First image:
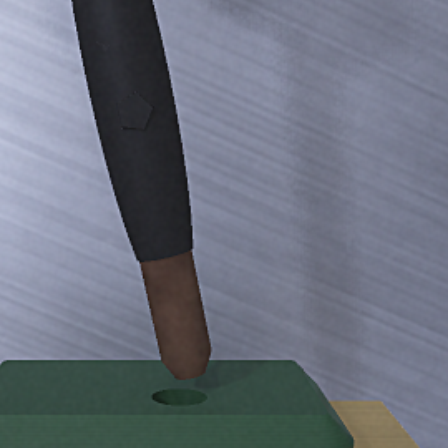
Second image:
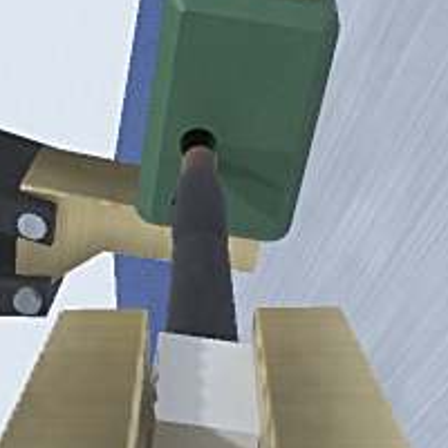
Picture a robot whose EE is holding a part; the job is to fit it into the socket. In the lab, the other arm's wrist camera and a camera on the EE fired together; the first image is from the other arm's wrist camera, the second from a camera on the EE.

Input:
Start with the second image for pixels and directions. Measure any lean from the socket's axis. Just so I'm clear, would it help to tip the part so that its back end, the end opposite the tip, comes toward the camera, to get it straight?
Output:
No
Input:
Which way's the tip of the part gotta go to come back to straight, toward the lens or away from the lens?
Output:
Toward
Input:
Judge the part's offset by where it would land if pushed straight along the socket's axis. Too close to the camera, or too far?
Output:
Too far.
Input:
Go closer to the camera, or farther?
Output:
Closer.
